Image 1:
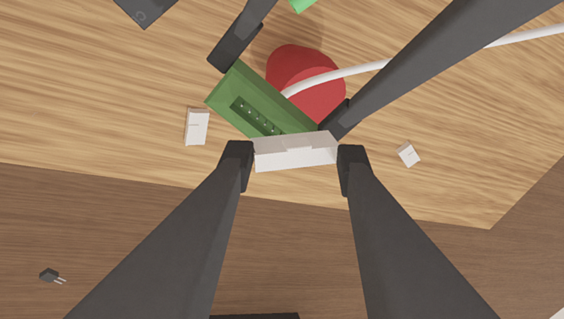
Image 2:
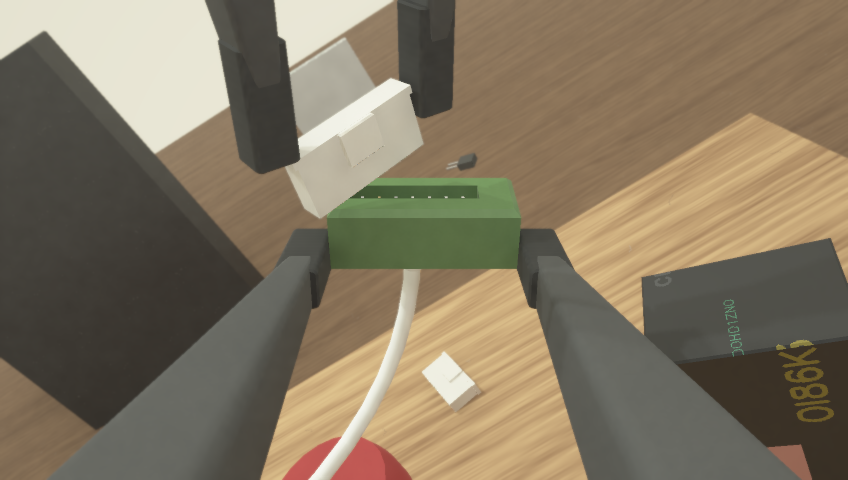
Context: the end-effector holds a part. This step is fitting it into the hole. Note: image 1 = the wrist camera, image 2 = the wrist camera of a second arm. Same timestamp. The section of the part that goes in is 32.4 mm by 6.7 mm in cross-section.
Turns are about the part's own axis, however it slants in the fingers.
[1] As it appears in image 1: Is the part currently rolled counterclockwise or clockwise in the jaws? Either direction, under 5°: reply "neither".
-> neither
